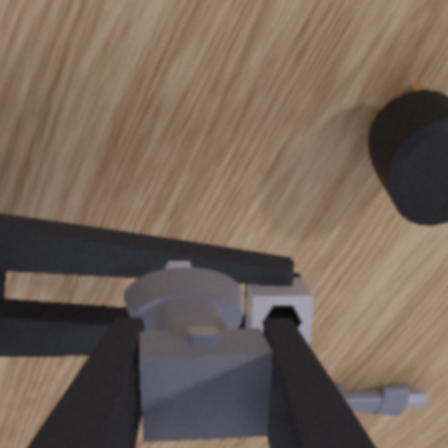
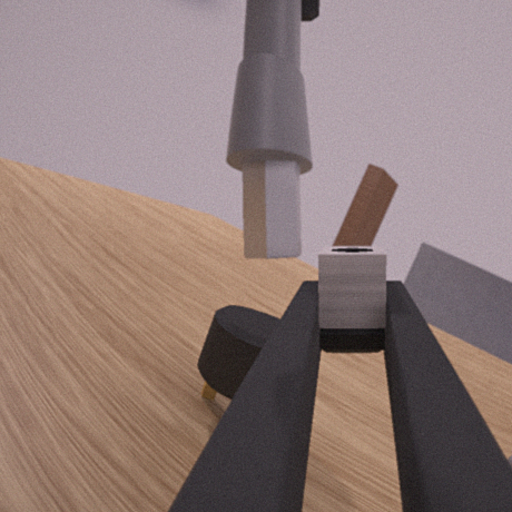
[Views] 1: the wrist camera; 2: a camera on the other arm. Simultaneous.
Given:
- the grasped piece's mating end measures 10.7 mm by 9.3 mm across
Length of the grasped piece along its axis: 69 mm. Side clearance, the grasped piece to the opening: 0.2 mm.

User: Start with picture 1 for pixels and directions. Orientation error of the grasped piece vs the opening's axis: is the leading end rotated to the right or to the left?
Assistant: Left
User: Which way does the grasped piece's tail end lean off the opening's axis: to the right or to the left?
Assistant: Right
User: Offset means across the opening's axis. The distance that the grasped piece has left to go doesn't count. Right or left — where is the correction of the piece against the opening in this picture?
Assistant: Right
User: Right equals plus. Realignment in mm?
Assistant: 24.8 mm
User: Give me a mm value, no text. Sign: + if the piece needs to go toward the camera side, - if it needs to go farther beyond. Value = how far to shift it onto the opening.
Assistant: -19.9
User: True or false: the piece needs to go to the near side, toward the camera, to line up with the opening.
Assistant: False
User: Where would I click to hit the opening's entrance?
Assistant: [282, 322]
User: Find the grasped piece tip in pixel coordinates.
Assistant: [178, 277]
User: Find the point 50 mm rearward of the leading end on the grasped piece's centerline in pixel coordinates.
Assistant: [195, 352]
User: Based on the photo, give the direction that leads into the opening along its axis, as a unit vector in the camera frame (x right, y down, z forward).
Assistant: [-0.01, -0.31, 0.95]
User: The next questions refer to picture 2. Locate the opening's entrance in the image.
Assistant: [352, 250]
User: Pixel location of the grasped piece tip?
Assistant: [273, 257]
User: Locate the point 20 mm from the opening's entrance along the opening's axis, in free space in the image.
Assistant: [352, 167]
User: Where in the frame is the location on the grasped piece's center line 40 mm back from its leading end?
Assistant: [273, 44]
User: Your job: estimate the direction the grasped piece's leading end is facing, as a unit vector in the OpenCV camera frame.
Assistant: [0.02, 1.00, 0.08]
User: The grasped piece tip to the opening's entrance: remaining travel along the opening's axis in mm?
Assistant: 1.9 mm
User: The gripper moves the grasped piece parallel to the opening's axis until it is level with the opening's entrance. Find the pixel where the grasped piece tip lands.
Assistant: [274, 268]
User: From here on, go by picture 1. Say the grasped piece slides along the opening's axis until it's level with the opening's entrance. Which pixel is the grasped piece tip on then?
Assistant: [178, 275]
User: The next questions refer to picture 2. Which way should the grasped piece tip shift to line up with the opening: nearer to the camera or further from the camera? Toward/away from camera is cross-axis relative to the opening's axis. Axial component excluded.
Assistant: Further
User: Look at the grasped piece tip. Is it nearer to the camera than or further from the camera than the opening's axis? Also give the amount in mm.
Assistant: Nearer, 27.4 mm
